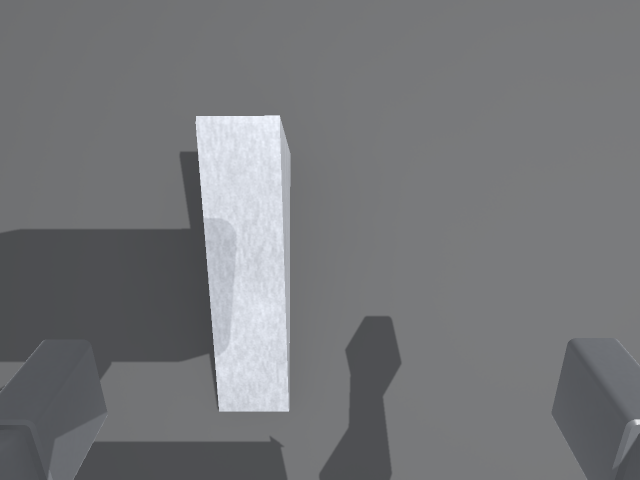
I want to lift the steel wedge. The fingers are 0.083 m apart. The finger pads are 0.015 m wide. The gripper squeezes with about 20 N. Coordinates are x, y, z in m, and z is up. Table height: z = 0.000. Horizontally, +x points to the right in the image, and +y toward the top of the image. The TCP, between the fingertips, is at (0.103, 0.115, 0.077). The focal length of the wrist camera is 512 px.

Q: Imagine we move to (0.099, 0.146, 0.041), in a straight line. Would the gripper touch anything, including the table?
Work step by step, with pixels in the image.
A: Path of the gripper's tip: (327, 378) to (310, 230)
Height above the table: 0.077 m to 0.041 m
Nothing is in the way.
Answer: No

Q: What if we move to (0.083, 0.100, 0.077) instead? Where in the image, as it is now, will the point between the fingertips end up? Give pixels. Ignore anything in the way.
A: (217, 464)

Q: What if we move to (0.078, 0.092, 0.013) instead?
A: (243, 417)

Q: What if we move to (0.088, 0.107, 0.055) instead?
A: (259, 397)

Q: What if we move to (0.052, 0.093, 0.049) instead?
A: (108, 452)
